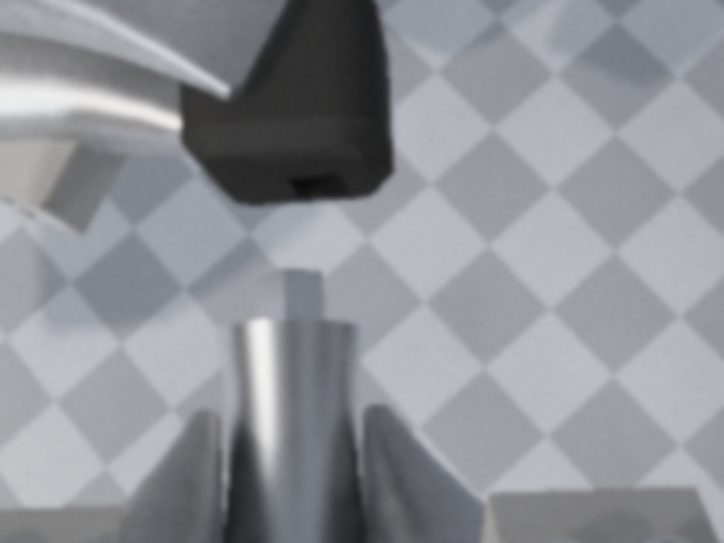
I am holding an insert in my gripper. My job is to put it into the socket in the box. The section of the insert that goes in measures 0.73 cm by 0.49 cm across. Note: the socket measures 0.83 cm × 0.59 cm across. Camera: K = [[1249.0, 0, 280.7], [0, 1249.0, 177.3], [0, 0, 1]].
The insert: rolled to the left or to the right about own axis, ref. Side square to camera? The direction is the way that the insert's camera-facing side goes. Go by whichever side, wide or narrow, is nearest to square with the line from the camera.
right
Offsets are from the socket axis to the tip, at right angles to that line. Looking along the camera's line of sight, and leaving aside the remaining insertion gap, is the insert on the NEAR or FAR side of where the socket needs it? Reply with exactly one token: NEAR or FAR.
FAR
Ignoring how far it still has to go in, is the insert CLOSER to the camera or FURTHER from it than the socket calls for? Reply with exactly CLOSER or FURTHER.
FURTHER
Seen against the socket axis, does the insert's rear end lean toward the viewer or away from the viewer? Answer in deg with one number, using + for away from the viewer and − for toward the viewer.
0.2
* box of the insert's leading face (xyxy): [255, 267, 323, 281]
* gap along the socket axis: 8.7 mm
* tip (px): (288, 274)
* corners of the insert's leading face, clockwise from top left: (255, 279), (283, 267), (323, 270), (294, 281)
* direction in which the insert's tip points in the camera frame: [-0.02, -0.96, 0.27]
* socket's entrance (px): (318, 186)
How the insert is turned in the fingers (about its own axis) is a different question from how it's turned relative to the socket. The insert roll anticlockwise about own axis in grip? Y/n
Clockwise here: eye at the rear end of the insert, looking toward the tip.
no
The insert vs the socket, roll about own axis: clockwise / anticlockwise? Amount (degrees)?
35.1° clockwise
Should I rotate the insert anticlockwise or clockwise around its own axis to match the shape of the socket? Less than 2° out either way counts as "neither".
anticlockwise
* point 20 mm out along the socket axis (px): (325, 367)
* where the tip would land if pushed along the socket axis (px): (286, 200)
